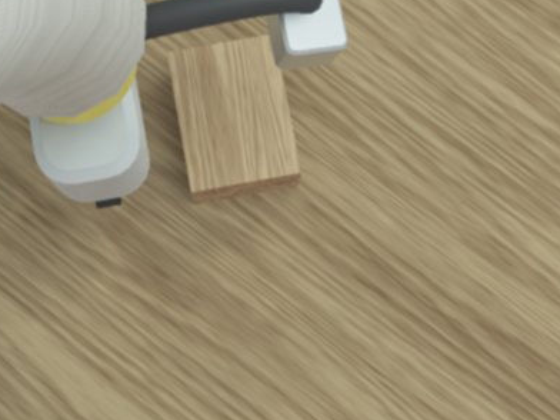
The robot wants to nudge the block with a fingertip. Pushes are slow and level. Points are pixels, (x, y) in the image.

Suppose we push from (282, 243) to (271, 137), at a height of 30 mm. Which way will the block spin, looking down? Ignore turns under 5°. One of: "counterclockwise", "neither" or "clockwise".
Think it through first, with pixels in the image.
In the image, it goes mostly up.
The center of mass is at (233, 120).
The push's line passes right of the center of mass.
Pushing up, right of the center of mass, turns it counterclockwise.
Answer: counterclockwise
